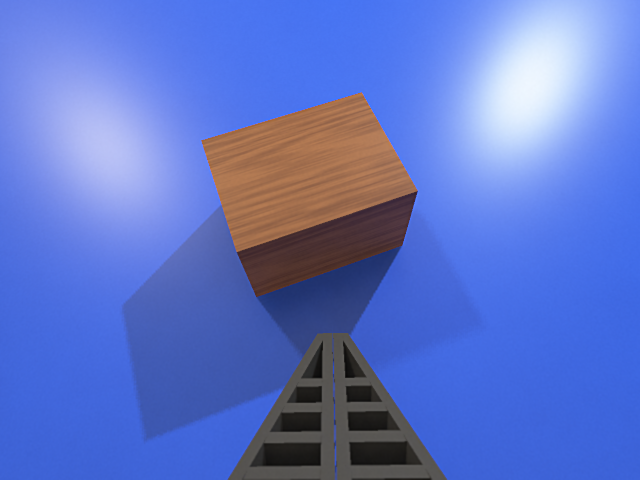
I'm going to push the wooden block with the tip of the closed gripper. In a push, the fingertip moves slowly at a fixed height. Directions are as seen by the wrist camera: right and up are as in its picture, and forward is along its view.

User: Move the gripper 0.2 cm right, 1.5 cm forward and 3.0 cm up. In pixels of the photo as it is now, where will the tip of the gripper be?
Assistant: (339, 234)

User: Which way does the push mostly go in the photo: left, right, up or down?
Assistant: up

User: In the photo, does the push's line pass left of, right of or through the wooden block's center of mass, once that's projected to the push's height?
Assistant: Right of it

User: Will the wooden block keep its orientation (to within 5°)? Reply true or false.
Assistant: false
